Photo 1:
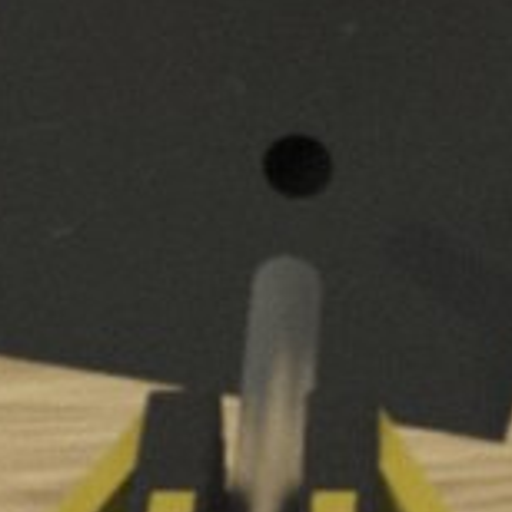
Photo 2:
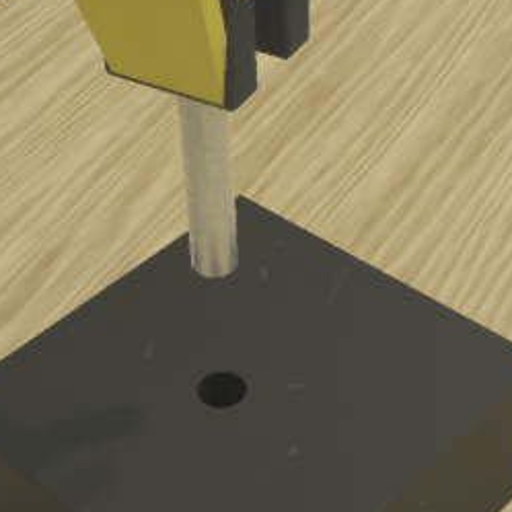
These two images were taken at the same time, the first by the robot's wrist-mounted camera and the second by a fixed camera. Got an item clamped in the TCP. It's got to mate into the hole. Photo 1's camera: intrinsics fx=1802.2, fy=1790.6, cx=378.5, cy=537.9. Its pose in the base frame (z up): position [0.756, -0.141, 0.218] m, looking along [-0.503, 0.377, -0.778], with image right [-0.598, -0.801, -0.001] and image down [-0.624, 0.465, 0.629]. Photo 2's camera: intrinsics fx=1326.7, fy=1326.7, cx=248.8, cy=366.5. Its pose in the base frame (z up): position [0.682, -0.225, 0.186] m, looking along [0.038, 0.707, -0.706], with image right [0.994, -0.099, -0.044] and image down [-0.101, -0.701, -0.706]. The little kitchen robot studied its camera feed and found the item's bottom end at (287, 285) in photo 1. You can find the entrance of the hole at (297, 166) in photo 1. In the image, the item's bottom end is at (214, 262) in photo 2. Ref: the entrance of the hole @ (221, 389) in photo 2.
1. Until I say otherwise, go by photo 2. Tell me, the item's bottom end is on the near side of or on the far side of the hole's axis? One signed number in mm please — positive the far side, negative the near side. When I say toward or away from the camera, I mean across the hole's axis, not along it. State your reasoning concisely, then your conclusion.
Photo 2: tip at (214, 262), hole at (221, 389)
Photo 1: tip at (287, 285), hole at (297, 166)
Let g be the gap along the axis, d the offset away from photo 2's camera, and s the offset to the right in photo 2
s ≈ 0.5 mm
In photo 2 it looks 18.6 mm out along the axis: 0.7 g + 0.72 d = 18.6
In photo 1 it looks -0.1 mm across the axis (right is positive): -0.76 d - 0.66 s = -0.1
Solving: g = 26.9 mm, d = -0.3 mm
Answer: -0.3

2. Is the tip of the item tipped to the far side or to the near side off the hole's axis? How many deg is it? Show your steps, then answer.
If it were straight, the item would be seen about 50° from end-on
It's seen about 50° from end-on
Its tail end leans 50 - 50 = 0°
Answer: 0°

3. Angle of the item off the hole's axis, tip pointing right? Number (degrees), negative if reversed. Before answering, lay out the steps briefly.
Tip at (214, 262)
20 mm back along its center line: (206, 149)
If it were straight, that would be at (205, 149)
The difference has a component of 0.8 px right
At about 7.39 px/mm, that's 0.8 / 7.39 = 0.1 mm
Its tail end leans asin(0.1 / 20) = 0° that way
Answer: 0
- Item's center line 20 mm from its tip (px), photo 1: (277, 397)
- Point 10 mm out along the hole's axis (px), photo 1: (294, 209)
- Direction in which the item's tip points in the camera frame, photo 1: [0.01, -0.63, 0.78]
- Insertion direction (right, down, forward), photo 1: [0.00, -0.63, 0.78]
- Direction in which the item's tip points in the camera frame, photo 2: [0.04, 0.71, 0.71]
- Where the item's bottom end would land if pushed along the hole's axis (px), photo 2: (225, 390)
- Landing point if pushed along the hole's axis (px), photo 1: (297, 161)
